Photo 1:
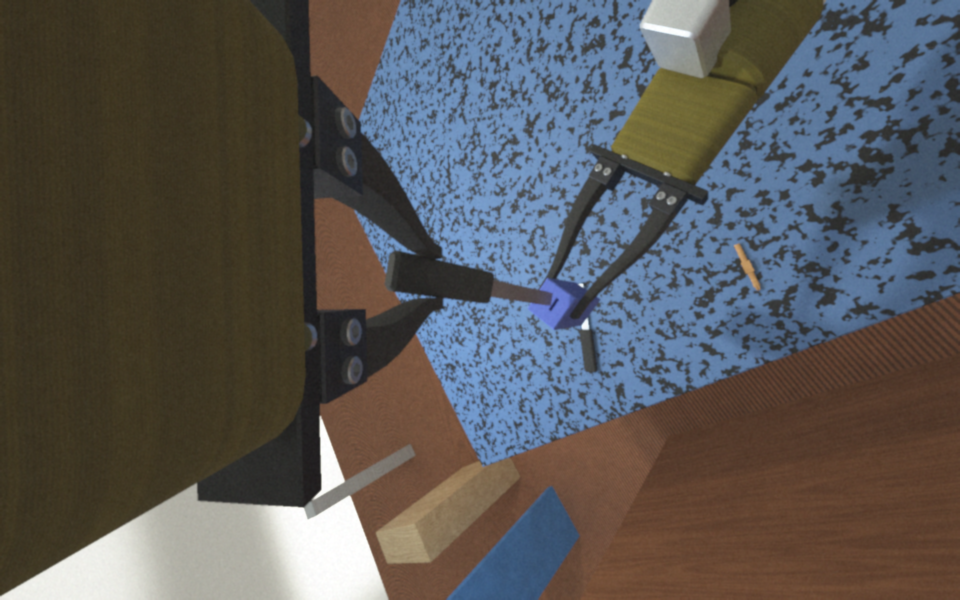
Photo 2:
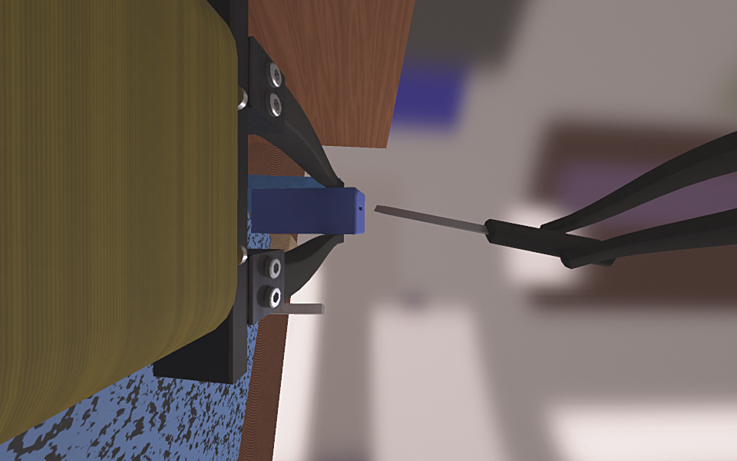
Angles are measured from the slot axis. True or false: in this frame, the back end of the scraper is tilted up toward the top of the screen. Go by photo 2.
False
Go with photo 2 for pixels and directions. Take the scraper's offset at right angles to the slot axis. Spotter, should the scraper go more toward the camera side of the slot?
No
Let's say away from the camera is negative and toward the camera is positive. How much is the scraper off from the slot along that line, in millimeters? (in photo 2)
+5 mm
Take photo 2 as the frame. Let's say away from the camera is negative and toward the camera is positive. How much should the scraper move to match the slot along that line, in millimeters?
-5 mm
